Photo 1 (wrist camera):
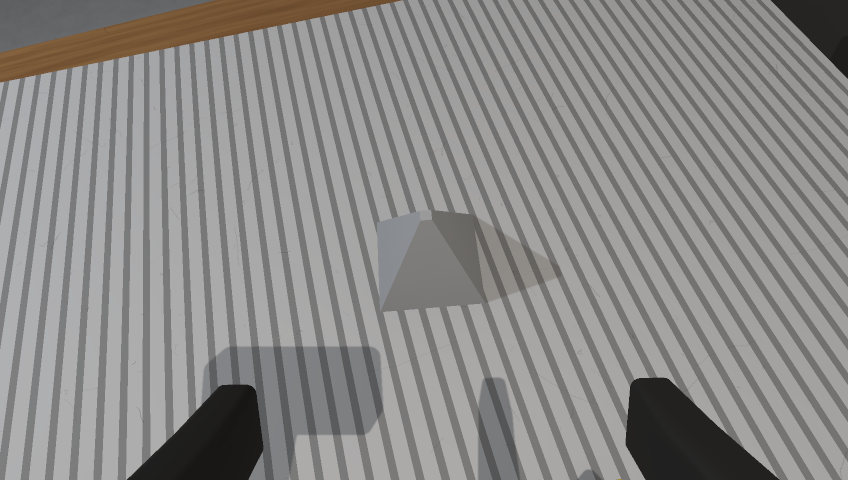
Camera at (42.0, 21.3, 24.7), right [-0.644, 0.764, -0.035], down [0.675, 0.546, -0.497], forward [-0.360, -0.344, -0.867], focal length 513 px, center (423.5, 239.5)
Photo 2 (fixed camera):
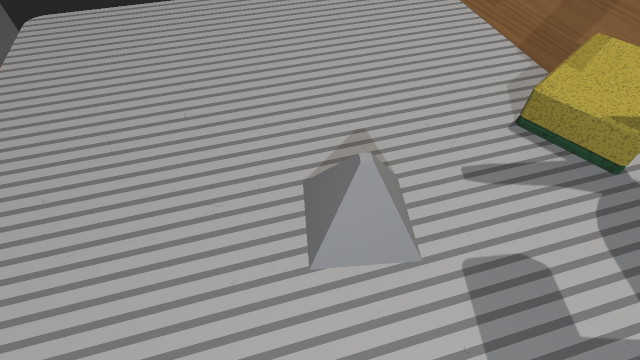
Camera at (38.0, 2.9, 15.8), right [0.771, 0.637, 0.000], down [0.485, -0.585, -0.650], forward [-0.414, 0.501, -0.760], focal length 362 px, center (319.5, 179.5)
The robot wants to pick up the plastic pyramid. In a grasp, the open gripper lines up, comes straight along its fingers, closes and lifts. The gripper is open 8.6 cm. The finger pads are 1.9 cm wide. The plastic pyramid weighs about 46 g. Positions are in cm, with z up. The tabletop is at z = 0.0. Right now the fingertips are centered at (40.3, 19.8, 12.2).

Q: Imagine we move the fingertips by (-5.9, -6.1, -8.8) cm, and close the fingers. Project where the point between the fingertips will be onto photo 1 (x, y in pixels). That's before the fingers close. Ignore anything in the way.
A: (421, 266)

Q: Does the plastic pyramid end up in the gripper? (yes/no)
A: no

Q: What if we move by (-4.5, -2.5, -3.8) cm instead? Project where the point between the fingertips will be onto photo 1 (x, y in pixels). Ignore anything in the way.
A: (468, 288)

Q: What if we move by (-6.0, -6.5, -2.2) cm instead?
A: (405, 173)

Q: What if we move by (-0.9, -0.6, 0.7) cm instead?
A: (445, 361)

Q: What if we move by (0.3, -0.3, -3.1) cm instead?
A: (429, 440)
